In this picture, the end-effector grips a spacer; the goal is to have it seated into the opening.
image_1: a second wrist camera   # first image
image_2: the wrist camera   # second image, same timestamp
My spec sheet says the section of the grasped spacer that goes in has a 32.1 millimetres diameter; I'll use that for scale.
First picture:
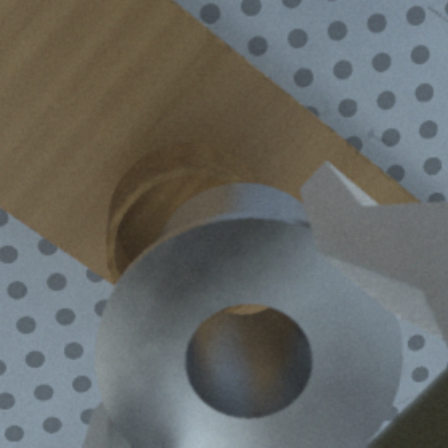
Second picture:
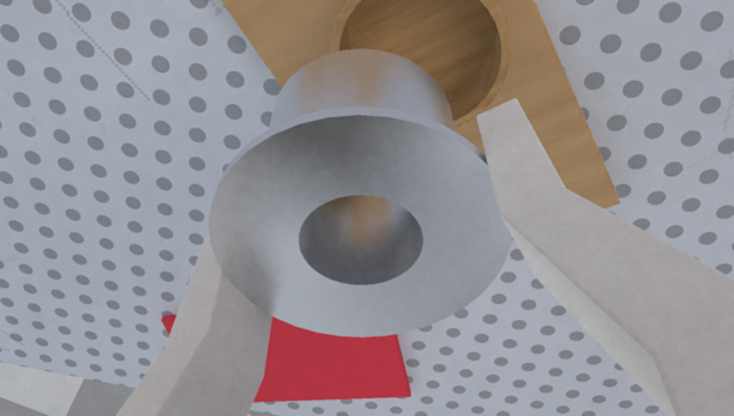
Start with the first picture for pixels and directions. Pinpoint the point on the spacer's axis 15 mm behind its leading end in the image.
(245, 312)
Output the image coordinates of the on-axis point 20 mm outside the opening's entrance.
(201, 298)
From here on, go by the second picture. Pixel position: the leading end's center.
(362, 131)
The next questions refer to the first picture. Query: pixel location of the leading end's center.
(242, 268)
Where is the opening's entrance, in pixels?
(192, 248)
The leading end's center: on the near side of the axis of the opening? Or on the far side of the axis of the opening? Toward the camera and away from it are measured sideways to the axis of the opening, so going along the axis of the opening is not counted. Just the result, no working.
near side
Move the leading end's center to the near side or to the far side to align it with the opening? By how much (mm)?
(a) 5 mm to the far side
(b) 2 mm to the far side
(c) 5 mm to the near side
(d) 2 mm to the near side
a
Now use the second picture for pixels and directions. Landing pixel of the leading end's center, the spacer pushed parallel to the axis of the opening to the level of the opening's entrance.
(373, 74)
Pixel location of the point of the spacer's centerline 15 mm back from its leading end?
(361, 185)
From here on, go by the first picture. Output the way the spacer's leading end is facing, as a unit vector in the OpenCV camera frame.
[0.00, -0.20, 0.98]
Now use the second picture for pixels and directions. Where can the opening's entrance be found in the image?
(419, 58)
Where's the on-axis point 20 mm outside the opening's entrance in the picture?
(415, 107)
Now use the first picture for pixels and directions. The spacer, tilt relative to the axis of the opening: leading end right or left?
right
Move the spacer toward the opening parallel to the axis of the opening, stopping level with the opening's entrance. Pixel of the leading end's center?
(227, 215)
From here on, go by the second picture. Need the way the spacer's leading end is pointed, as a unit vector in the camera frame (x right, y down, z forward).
[0.00, -0.66, 0.76]
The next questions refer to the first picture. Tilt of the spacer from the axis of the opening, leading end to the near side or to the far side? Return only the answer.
far side
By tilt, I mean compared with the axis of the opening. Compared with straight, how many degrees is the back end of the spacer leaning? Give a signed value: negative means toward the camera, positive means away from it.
-2.2°
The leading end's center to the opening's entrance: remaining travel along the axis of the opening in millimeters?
23 mm
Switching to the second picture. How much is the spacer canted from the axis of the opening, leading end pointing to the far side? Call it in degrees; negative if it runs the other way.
-2.4
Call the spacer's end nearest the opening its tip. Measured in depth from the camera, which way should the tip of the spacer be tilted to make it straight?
Away from the camera
